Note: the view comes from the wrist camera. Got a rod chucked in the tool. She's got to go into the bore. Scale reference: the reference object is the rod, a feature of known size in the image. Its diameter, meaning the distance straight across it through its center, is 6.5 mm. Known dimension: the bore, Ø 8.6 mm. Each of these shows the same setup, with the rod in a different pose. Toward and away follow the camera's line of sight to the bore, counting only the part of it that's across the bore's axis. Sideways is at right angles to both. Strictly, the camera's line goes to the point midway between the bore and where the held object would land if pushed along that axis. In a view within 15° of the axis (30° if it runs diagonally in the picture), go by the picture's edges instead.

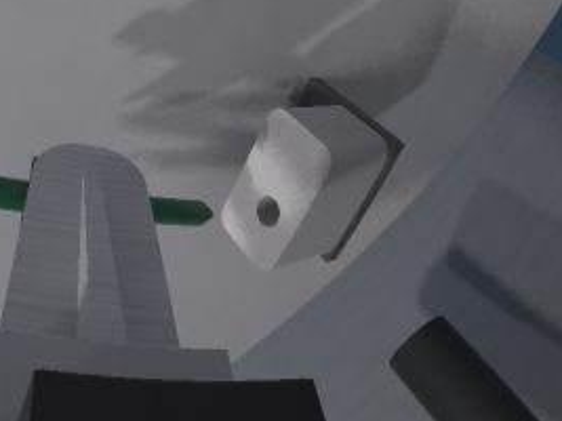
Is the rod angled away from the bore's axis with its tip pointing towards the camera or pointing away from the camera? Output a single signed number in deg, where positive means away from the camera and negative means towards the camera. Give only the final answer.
8.5
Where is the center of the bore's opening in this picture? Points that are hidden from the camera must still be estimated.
[268, 211]
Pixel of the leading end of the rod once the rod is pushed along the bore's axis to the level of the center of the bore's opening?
[265, 204]
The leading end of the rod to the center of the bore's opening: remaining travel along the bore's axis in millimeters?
19.8 mm

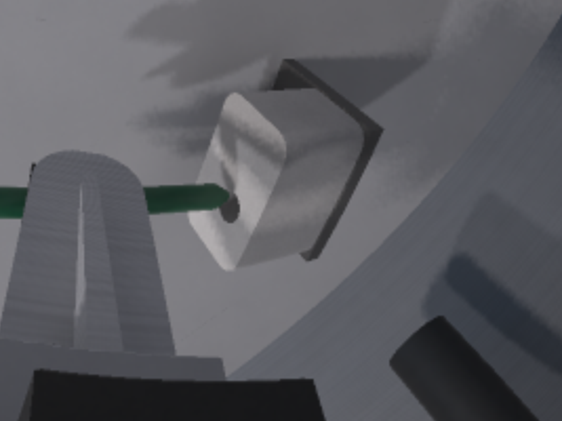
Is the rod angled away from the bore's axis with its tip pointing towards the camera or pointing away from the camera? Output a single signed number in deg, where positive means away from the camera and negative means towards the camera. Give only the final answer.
4.4
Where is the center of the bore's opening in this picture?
[229, 206]
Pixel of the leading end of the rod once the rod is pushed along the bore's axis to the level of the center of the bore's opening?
[231, 194]
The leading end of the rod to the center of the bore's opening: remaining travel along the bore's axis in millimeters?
1.8 mm

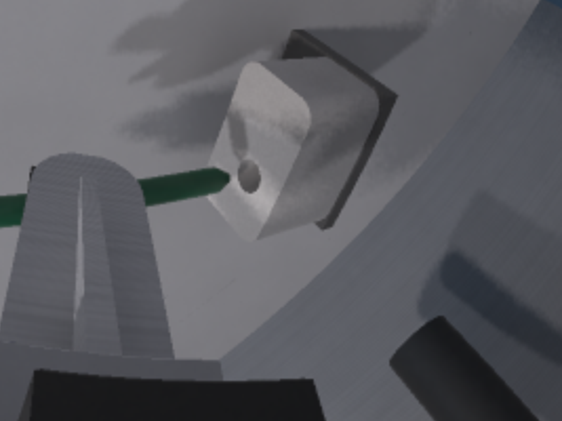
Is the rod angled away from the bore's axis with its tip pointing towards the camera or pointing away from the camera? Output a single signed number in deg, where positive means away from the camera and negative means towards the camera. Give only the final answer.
0.4
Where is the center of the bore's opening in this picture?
[248, 176]
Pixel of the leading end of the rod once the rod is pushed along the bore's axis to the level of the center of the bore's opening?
[244, 174]
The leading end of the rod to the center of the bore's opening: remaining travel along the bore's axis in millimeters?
5.4 mm

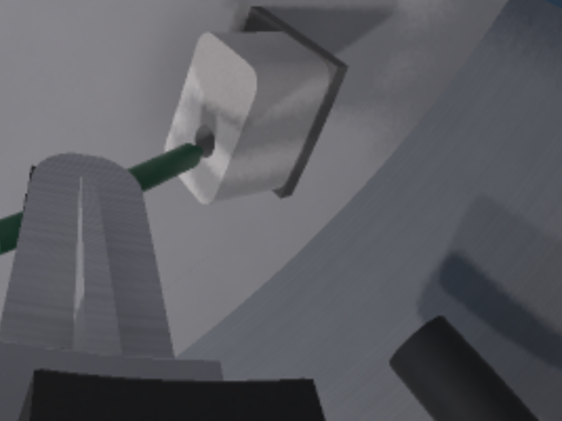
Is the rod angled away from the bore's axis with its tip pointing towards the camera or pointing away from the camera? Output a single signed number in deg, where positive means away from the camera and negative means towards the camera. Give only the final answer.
14.7
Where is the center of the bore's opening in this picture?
[204, 141]
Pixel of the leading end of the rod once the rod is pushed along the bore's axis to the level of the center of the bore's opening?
[207, 149]
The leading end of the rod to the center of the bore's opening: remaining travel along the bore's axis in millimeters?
2.9 mm

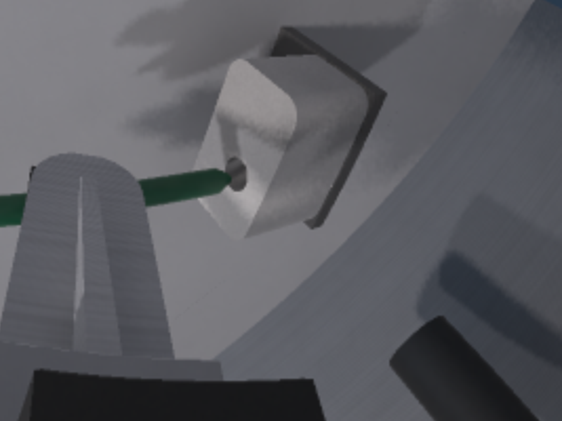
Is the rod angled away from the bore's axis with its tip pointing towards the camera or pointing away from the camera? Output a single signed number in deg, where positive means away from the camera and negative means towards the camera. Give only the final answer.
-0.1
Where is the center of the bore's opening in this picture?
[235, 174]
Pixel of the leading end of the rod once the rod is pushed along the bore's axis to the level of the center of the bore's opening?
[235, 177]
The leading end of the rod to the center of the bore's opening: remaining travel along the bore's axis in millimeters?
2.3 mm

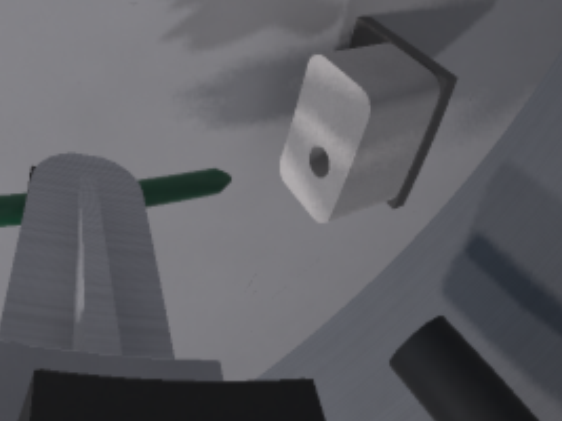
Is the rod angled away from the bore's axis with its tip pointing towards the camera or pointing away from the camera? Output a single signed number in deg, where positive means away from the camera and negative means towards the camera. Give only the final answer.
10.7
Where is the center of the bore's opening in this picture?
[319, 162]
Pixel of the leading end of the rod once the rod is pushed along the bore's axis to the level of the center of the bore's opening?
[315, 157]
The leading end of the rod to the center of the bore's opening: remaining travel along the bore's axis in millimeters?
26.7 mm

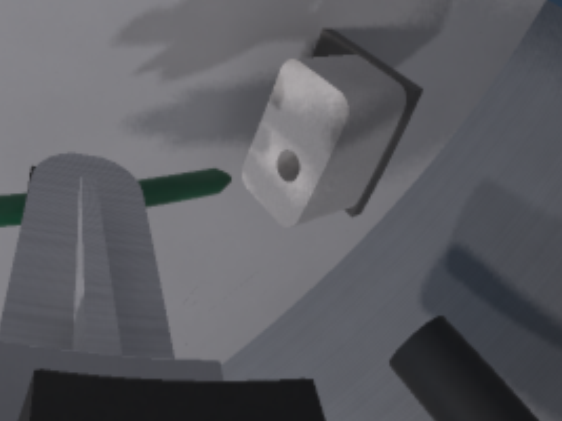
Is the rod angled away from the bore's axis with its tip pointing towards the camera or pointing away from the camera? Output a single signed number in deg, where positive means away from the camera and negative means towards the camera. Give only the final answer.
0.0
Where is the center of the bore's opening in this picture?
[288, 166]
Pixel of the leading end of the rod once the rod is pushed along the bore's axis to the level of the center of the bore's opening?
[288, 166]
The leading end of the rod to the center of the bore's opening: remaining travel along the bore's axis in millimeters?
20.6 mm
